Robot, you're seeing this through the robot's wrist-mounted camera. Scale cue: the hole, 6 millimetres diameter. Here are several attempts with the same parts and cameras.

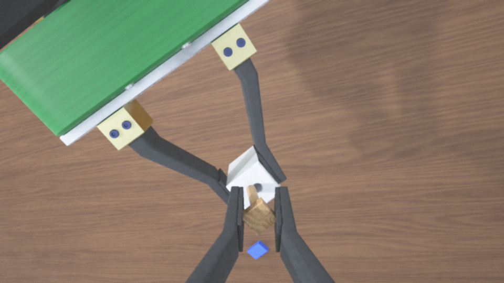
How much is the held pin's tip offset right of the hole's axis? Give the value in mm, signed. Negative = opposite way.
-4

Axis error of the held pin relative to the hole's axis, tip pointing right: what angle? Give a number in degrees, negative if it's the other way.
-4
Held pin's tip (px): (250, 189)
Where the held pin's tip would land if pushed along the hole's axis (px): (250, 188)
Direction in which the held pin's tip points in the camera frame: [-0.13, -0.25, 0.96]

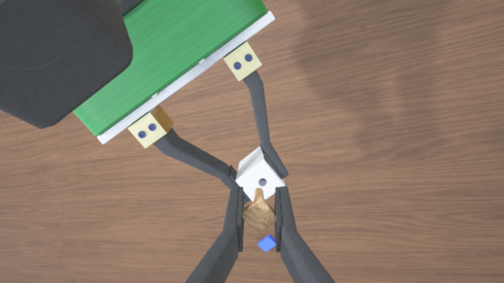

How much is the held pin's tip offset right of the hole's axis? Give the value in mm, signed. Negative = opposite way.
-3

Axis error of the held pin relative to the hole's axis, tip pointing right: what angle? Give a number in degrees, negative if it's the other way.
0
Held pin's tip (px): (258, 192)
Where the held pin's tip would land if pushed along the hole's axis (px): (258, 178)
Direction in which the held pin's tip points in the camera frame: [0.02, -0.17, 0.99]

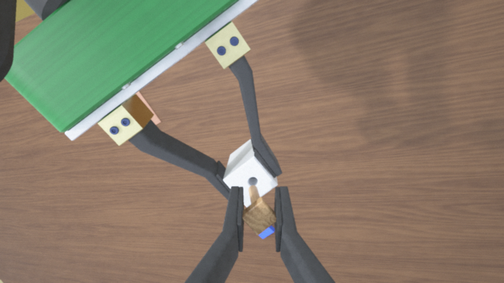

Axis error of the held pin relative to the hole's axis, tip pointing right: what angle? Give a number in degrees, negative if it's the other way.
-6
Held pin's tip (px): (252, 189)
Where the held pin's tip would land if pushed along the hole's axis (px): (253, 184)
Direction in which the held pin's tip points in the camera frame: [-0.09, -0.24, 0.97]

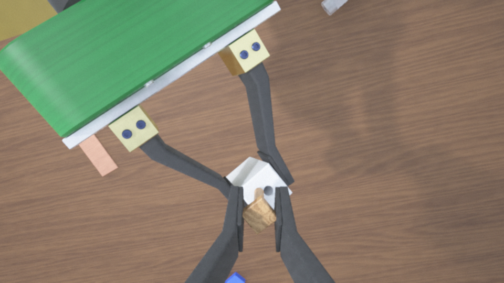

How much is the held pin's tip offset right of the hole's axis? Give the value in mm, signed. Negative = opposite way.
-6

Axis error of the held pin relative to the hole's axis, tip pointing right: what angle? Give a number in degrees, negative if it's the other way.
+13
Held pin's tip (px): (258, 192)
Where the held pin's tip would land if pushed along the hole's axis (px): (258, 191)
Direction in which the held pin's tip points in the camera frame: [0.02, -0.17, 0.99]

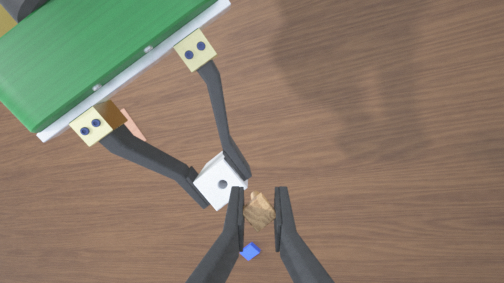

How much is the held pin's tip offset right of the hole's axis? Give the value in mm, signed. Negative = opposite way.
+20

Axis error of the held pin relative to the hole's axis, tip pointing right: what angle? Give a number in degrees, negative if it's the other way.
-2
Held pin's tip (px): (255, 195)
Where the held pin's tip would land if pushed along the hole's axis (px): (255, 189)
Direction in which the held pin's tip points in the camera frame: [-0.04, -0.07, 1.00]

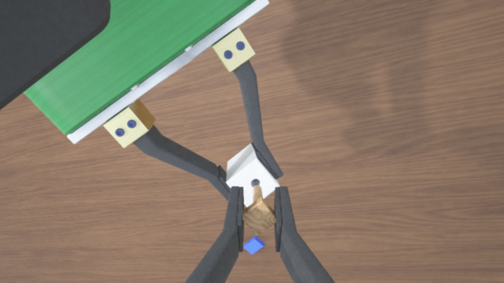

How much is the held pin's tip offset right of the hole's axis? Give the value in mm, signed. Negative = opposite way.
0

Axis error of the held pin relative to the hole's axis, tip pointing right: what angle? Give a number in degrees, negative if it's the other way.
+3
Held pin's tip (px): (257, 189)
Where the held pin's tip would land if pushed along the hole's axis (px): (255, 183)
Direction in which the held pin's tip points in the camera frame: [-0.01, -0.24, 0.97]

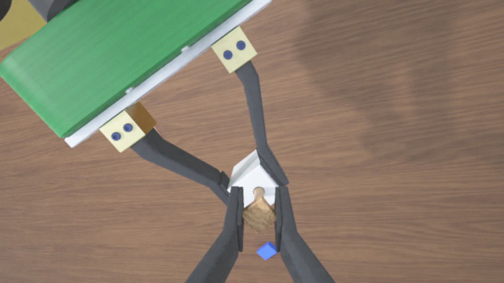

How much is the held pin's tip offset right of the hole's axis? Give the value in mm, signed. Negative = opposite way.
0

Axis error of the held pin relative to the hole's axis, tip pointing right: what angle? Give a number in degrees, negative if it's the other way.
0
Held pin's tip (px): (258, 192)
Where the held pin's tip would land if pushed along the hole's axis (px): (258, 192)
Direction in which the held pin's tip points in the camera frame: [0.02, -0.17, 0.99]

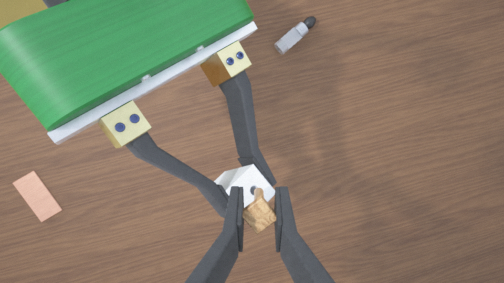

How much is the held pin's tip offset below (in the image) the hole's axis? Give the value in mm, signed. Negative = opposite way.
+1

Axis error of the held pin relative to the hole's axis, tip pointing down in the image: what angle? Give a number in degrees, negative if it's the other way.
-19
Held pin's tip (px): (258, 192)
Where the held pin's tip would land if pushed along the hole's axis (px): (253, 192)
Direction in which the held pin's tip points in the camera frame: [0.02, -0.17, 0.99]
